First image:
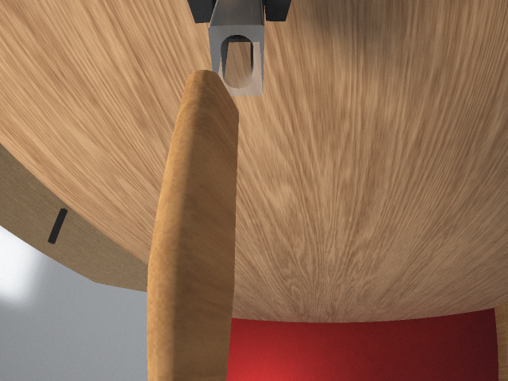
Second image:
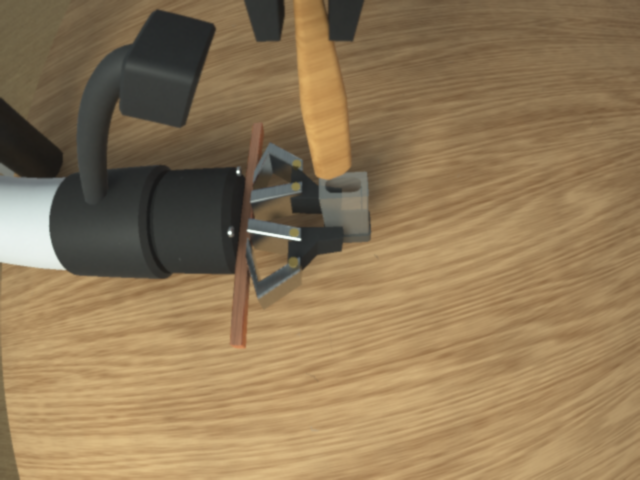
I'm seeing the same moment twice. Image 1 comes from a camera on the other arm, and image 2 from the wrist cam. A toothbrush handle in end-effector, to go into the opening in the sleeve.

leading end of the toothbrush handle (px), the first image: x=215, y=88
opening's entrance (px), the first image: x=237, y=63
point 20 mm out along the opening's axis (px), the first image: x=234, y=113
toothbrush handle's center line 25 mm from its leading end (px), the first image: x=203, y=186
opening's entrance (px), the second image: x=343, y=185
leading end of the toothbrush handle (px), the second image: x=334, y=173
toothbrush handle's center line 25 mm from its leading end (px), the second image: x=328, y=131
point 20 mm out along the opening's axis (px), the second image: x=340, y=157
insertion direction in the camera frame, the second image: [0.11, 0.43, 0.90]
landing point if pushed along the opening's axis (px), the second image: x=336, y=193
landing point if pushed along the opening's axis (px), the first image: x=220, y=53

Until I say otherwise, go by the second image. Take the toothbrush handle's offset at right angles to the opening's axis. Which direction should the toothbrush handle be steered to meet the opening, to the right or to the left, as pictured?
It should be steered to the right.

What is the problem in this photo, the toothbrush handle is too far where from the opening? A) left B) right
A

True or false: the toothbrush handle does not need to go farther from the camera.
False

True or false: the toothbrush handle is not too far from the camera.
True

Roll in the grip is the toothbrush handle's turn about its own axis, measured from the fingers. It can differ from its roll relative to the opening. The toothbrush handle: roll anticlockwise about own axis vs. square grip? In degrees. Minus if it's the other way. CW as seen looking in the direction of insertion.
21

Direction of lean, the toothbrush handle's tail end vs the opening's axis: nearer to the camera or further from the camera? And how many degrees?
0 degrees

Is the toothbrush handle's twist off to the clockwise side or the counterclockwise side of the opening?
counterclockwise

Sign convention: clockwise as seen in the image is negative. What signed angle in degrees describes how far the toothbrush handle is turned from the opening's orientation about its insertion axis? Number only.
21

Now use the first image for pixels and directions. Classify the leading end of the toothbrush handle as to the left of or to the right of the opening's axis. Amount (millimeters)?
4.4 mm left

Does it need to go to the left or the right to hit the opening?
right
